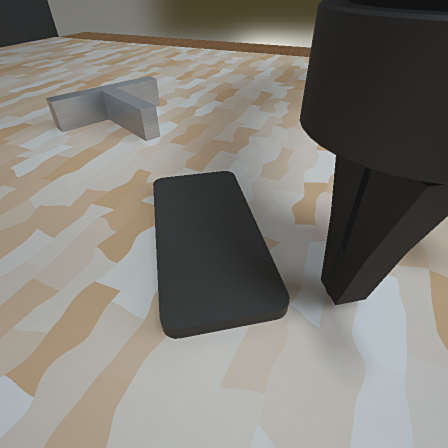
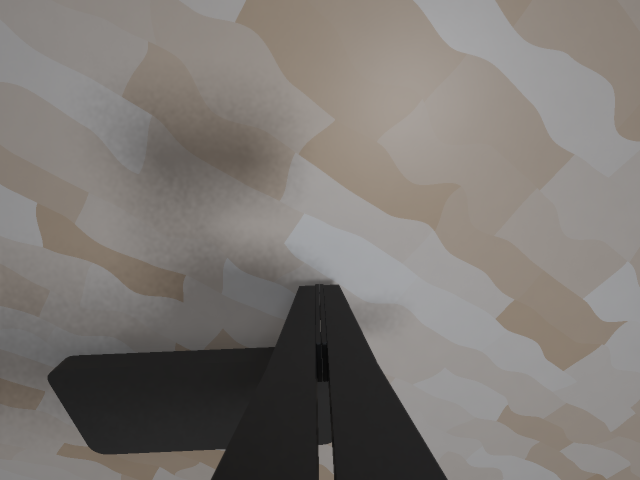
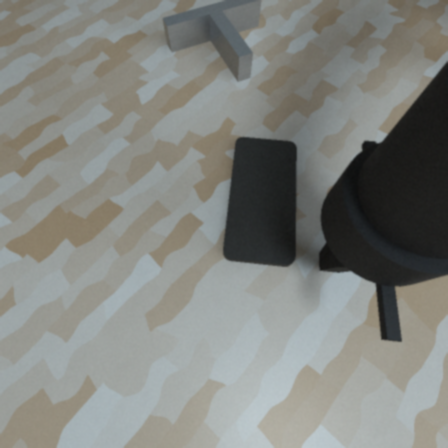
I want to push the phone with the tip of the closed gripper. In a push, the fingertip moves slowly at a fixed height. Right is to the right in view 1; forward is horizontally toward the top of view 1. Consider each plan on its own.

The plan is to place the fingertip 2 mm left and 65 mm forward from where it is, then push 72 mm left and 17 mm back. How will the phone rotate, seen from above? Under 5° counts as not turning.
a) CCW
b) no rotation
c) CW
b

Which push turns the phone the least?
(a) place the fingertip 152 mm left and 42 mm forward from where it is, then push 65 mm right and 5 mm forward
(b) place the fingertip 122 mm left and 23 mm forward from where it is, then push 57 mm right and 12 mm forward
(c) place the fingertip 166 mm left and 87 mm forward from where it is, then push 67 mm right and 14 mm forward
(a)

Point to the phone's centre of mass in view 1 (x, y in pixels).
[207, 232]

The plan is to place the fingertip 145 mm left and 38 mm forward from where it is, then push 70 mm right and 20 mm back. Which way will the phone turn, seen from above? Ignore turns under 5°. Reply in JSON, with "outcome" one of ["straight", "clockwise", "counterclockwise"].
{"outcome": "counterclockwise"}

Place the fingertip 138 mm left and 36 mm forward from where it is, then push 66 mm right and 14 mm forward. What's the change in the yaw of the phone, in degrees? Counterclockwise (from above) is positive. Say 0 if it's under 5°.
0

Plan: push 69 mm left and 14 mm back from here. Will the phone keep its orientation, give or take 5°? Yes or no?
No
